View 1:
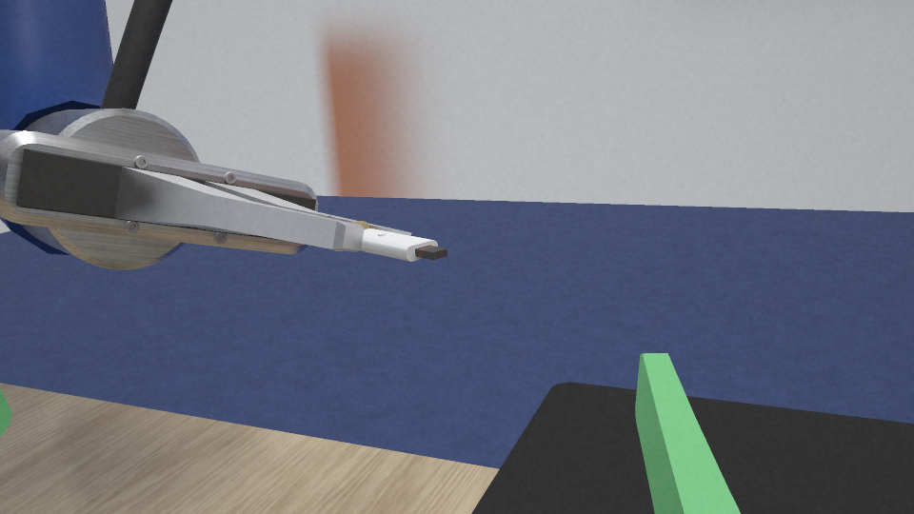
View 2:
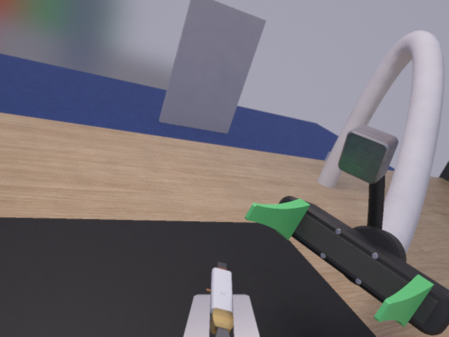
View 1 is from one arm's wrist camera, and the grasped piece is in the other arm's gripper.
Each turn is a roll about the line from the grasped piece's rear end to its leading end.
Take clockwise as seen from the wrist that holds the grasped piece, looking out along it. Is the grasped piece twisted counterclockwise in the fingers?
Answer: No

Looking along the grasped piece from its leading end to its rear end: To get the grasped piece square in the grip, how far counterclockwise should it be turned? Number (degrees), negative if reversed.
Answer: -18

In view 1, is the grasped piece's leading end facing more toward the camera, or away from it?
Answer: Toward

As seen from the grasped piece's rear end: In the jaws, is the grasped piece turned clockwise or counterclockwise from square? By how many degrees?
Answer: Clockwise, 18 degrees

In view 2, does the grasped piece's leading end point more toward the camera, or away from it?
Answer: Away

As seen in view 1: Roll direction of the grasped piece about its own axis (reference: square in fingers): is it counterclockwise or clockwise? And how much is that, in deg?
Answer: Counterclockwise, 18 degrees
